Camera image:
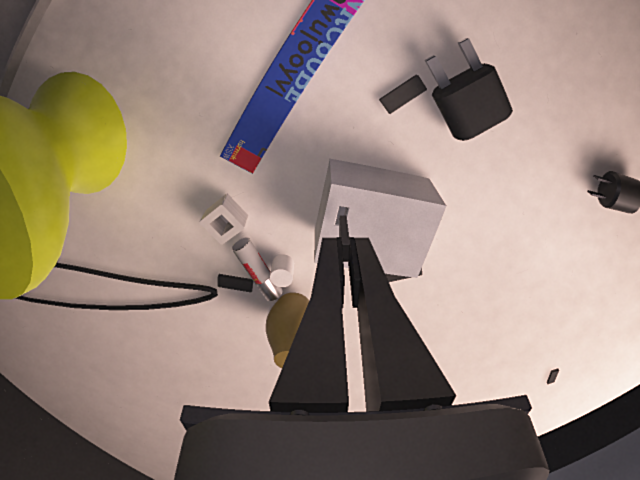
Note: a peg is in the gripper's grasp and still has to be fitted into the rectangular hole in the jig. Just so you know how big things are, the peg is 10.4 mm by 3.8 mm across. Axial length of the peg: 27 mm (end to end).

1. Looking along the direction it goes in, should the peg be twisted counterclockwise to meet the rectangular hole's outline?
No.

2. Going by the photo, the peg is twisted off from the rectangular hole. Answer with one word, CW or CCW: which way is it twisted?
CCW
